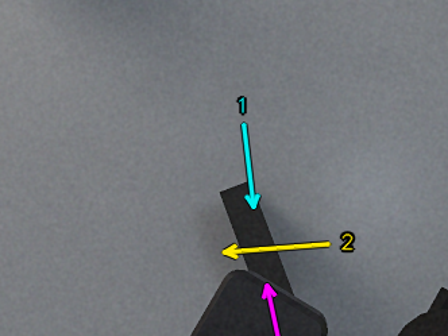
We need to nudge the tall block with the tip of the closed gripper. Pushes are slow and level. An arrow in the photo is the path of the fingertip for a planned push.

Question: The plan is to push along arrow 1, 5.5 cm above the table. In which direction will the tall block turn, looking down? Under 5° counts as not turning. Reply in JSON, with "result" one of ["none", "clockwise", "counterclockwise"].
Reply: {"result": "none"}

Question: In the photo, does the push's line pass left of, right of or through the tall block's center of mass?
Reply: Through it

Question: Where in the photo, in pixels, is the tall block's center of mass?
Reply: (259, 246)

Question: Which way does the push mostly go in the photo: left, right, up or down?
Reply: down

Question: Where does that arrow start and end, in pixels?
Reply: From (243, 124) to (253, 207)
